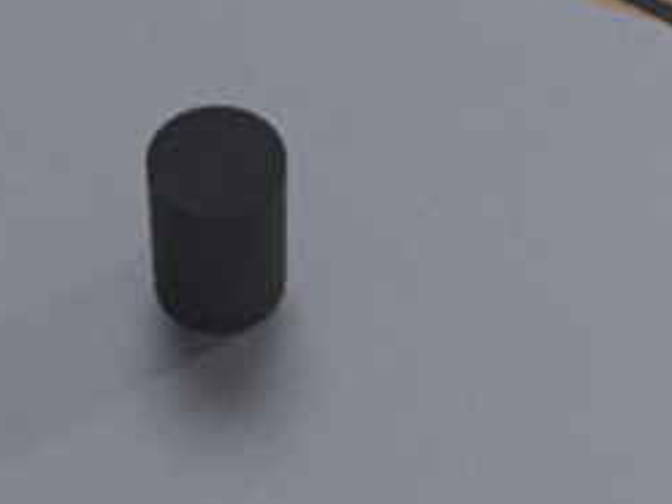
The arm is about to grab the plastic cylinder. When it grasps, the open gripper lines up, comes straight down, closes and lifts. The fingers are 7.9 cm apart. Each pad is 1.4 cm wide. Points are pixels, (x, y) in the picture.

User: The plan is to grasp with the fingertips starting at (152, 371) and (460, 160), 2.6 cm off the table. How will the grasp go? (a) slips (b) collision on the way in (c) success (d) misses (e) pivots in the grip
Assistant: d
